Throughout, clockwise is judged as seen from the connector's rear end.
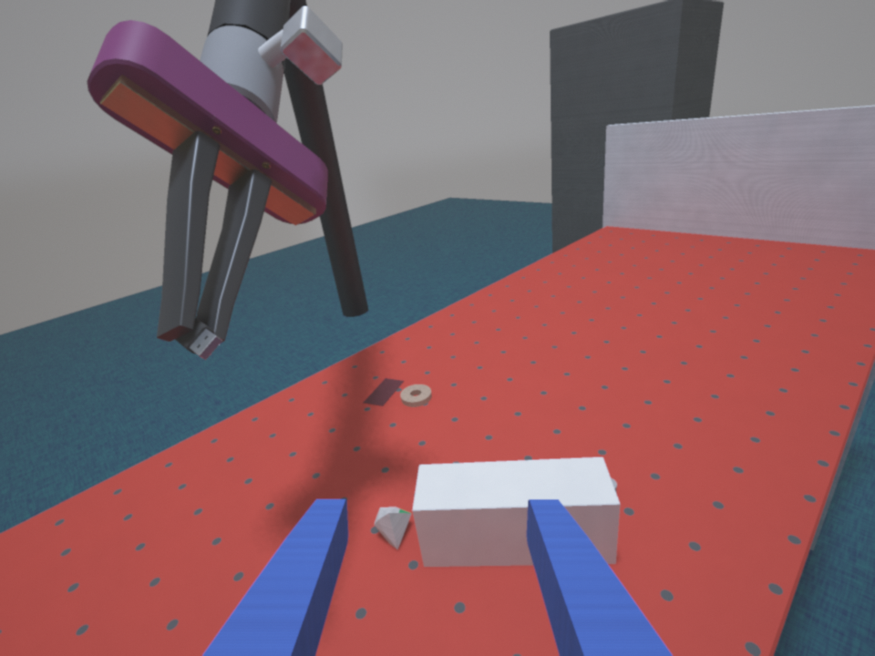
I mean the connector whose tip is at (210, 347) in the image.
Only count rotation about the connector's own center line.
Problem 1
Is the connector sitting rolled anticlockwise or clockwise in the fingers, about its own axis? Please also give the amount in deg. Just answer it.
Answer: anticlockwise, 15°
